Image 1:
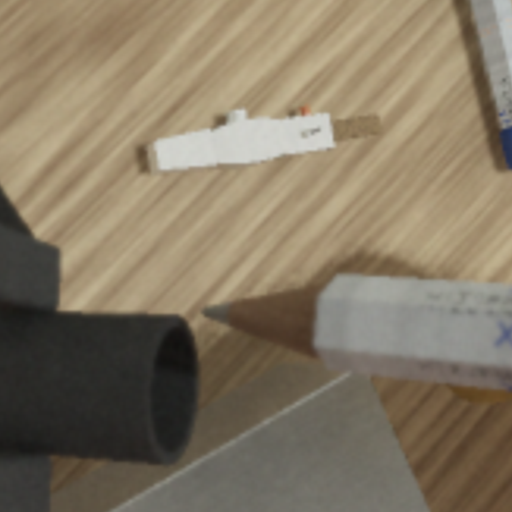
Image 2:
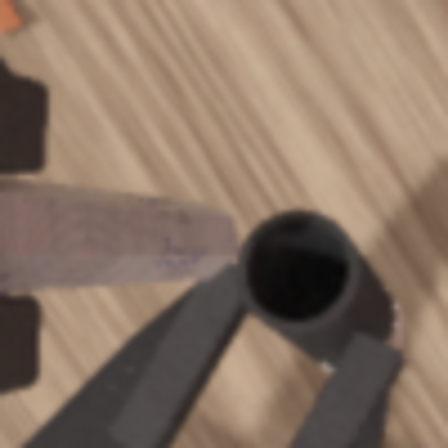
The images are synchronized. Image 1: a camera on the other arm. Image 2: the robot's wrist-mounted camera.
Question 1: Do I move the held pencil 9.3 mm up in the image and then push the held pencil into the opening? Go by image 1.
No. That move goes the wrong way. Swing the held pencil's rear end 3° up in the image and 10° farther from the camera, pivoting on its leading end. Move the held pencil 9.3 mm down in the image. Then push it straight in.
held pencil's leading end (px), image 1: (203, 311)
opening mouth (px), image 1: (174, 390)
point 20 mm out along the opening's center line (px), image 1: (344, 399)
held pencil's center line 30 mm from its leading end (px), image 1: (466, 333)
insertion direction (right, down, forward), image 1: [-0.91, -0.05, 0.41]
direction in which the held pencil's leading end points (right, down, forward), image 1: [-0.82, -0.12, 0.57]
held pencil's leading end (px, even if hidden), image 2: (233, 241)
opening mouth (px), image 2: (296, 270)
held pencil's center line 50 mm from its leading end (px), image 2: (123, 237)
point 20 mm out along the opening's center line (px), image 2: (269, 243)
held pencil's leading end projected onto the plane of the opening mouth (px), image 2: (238, 246)
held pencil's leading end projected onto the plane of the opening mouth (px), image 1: (176, 310)
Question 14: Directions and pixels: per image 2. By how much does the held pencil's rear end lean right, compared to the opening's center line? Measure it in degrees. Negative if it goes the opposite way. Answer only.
-2
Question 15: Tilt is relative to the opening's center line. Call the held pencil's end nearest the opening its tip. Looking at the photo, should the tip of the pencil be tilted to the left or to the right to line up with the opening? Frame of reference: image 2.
To the left.
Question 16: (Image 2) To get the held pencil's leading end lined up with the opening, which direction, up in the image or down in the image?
down
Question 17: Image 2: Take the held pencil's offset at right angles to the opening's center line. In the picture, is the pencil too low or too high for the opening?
It's too high in the picture.
